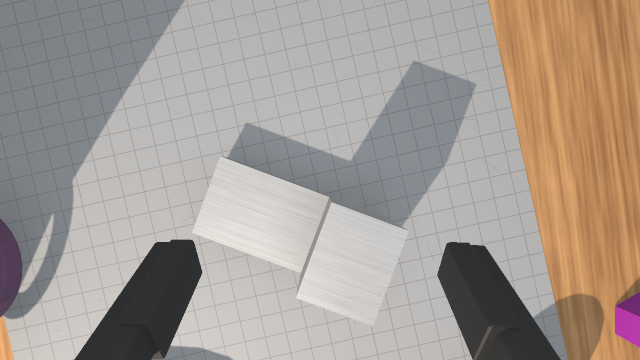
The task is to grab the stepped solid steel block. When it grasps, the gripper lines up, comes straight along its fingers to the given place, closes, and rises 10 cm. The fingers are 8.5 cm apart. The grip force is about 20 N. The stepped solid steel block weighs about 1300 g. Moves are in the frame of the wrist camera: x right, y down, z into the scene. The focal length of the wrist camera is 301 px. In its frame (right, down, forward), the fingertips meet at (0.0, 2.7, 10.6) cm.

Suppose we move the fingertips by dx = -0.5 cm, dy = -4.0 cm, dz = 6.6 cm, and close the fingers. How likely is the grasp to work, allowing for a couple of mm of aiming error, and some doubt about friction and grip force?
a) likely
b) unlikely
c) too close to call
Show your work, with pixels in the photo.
Open fingertips: (237, 158) and (386, 159)
Their height above the table: 2.9 cm
Way in: clear.
Between the pads: nothing. They close 0.2 cm to the side of it.
Answer: b
